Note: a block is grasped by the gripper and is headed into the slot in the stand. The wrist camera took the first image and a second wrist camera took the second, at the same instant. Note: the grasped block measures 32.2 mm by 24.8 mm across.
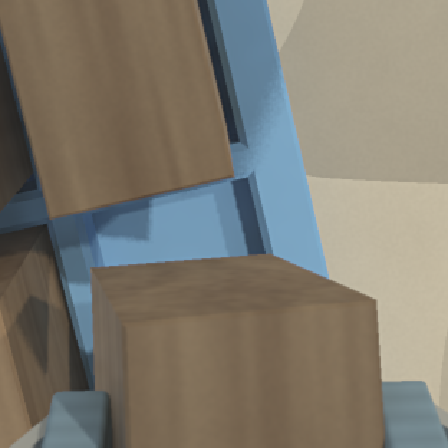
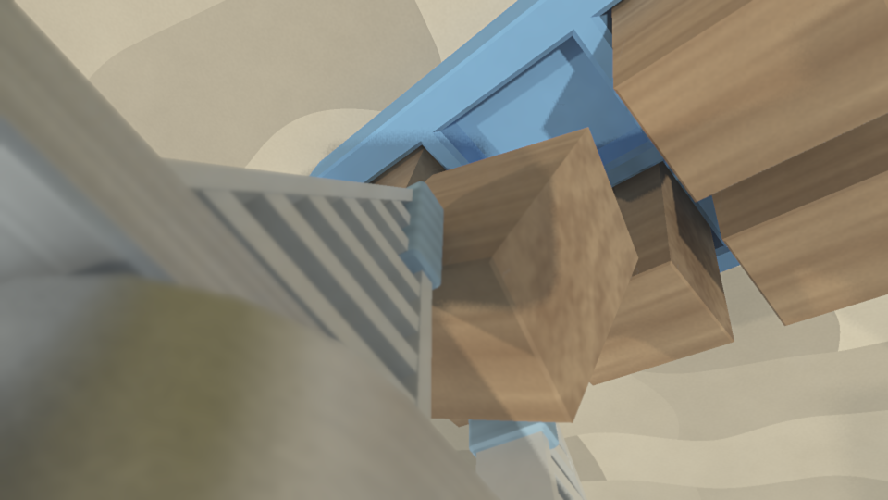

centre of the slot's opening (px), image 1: (189, 300)
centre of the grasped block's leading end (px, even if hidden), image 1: (187, 380)
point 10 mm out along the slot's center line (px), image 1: (188, 323)
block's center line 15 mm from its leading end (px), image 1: (210, 413)
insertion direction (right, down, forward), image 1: [-0.01, -0.10, 1.00]
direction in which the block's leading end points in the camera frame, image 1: [-0.21, 0.09, 0.97]
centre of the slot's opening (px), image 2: (540, 138)
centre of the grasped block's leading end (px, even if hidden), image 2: (530, 213)
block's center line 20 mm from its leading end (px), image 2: (486, 274)
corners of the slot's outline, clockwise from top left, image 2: (439, 133), (572, 38), (648, 143), (515, 217)
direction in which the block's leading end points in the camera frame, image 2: [0.46, -0.53, 0.72]
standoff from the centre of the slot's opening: 27.6 mm
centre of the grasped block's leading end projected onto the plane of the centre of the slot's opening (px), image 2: (543, 137)
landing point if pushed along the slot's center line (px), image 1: (189, 304)
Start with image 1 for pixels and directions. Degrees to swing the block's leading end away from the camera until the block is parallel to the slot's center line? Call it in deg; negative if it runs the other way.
-12
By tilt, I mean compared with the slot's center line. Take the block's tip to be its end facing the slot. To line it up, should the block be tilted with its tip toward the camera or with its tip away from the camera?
Tilt it 12° with its tip toward the camera.
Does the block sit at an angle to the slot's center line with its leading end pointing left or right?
left
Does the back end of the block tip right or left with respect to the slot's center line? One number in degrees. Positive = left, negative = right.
-11
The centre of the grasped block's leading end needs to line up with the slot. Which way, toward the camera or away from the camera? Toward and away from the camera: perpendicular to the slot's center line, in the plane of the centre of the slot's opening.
toward
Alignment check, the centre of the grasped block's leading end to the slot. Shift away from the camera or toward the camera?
toward
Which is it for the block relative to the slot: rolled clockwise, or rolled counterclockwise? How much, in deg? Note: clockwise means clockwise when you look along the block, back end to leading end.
12° clockwise
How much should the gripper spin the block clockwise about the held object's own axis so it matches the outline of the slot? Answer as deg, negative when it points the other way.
-12
